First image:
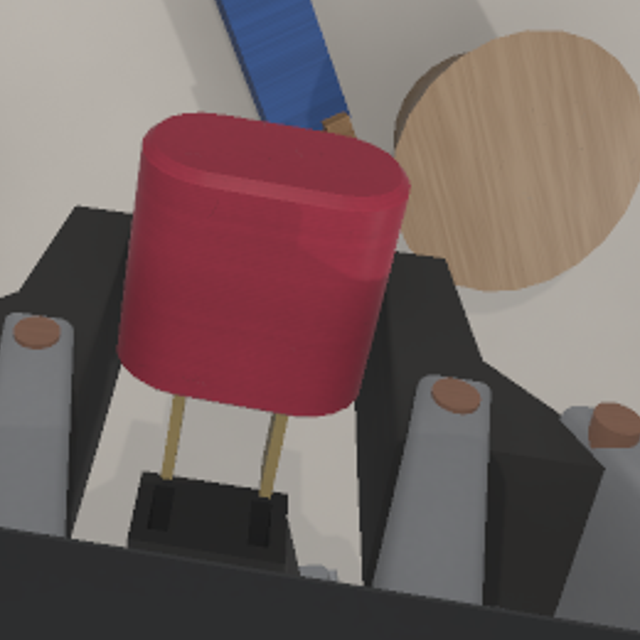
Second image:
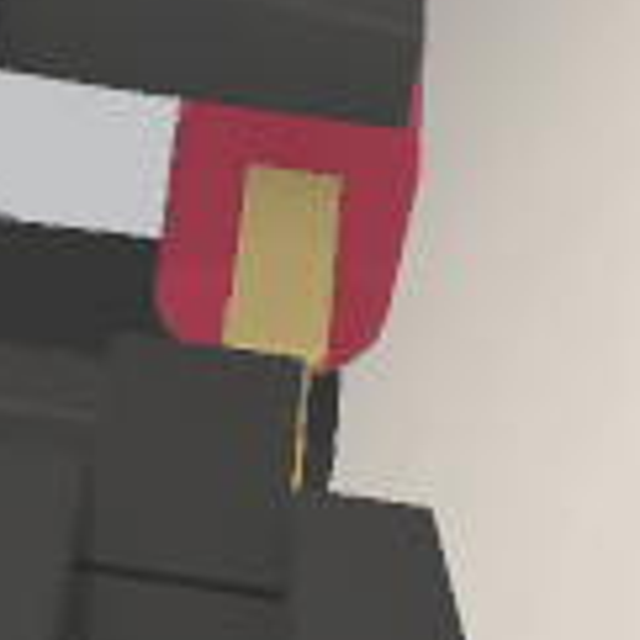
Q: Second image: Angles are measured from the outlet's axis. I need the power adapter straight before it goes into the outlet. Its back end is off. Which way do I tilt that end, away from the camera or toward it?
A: Away from the camera.

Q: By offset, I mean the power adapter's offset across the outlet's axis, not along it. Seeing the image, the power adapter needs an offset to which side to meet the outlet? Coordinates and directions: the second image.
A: The left

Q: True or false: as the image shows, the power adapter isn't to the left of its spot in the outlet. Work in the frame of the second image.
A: True

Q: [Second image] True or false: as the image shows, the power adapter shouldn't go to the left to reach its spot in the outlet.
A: False
